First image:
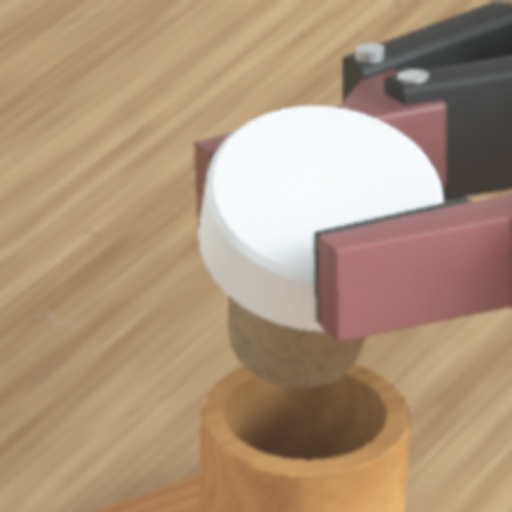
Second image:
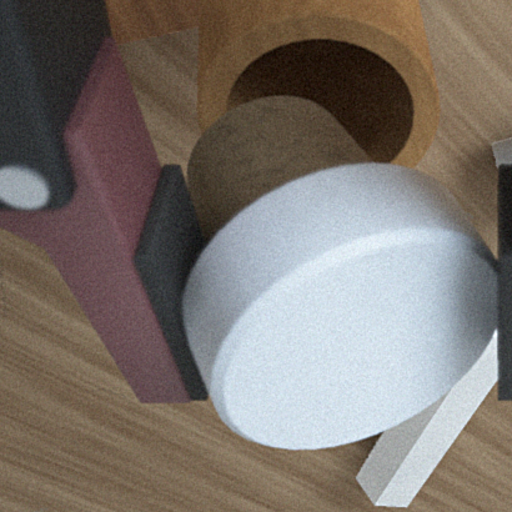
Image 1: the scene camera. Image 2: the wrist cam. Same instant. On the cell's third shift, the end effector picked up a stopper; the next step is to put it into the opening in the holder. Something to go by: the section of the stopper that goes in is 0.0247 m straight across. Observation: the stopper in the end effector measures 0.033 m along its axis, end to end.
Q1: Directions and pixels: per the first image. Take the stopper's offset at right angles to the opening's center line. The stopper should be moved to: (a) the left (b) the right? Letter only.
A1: b
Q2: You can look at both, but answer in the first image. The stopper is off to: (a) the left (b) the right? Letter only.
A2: a
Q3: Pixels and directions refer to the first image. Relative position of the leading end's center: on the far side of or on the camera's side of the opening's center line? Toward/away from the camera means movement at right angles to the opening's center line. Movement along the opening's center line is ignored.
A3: Far side
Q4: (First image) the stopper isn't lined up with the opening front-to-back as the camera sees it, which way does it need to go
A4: forward, toward the camera
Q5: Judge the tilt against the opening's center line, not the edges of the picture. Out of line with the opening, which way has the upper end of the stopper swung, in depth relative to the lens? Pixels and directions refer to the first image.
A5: Toward the lens
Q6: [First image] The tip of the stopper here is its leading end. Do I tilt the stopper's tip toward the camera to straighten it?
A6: Yes.
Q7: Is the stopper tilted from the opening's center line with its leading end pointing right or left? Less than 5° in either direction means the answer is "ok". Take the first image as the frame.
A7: Left
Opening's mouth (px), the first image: x=305, y=412
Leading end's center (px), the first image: x=294, y=336
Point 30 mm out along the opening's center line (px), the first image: x=312, y=246
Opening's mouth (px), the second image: x=321, y=118
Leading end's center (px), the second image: x=267, y=164
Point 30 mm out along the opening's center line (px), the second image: x=338, y=283
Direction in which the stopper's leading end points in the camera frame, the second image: [-0.46, -0.72, 0.53]
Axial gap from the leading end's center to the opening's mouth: 9.4 mm
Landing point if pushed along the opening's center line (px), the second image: x=265, y=117
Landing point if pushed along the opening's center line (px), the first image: x=292, y=386
